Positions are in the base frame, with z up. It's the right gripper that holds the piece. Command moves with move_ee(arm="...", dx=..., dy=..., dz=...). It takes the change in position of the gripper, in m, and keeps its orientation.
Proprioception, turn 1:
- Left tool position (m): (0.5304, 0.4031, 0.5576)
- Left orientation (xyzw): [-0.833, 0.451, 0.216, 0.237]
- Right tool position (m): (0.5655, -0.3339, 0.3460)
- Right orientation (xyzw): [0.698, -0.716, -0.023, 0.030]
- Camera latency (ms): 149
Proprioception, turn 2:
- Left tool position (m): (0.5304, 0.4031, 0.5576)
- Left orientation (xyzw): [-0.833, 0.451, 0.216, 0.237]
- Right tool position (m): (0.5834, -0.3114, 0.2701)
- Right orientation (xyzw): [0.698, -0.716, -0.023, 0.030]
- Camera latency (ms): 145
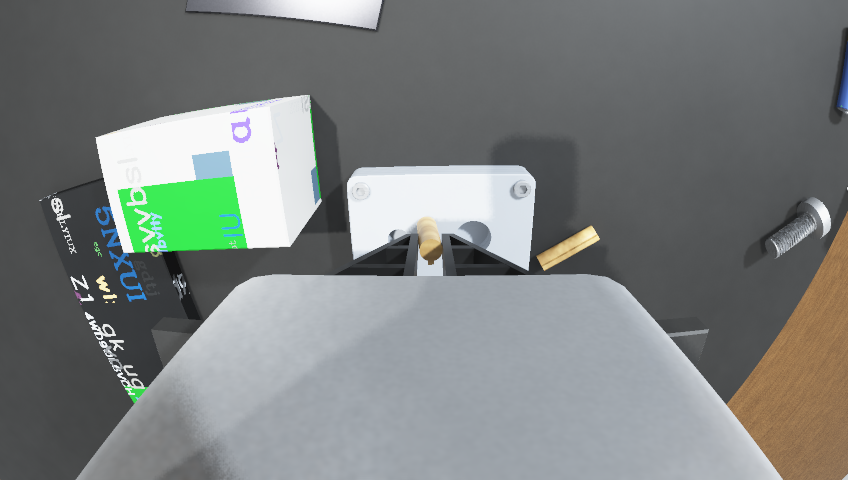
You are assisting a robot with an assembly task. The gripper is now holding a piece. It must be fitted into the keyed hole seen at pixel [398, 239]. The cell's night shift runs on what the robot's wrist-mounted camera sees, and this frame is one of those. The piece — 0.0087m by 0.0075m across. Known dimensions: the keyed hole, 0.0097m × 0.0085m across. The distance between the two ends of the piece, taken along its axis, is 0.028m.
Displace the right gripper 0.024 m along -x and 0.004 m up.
move_ee(arm="right", dx=-0.0240, dy=0.0000, dz=0.0040)

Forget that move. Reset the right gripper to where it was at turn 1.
move_ee(arm="right", dx=-0.0179, dy=-0.0225, dz=0.0759)
